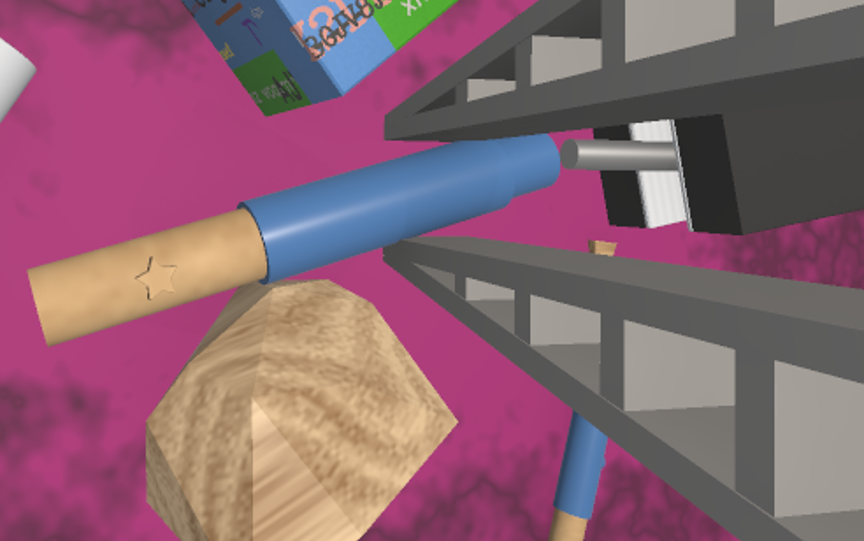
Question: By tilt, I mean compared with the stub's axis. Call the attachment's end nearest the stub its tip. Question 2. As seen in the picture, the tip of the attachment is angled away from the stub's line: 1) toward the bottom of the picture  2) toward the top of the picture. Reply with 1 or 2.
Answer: 2

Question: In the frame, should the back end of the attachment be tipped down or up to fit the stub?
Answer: up

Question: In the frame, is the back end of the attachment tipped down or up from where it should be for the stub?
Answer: down

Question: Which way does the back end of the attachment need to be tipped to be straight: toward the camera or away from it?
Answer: The back end needs to be tipped away from the camera.

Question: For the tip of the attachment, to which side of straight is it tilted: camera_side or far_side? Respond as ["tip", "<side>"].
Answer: ["tip", "far_side"]

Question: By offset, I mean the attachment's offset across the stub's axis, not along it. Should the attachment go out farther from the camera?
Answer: Yes

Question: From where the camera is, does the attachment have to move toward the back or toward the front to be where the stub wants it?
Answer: back

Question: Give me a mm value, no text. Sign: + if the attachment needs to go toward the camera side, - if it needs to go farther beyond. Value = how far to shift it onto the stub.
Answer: -3.3
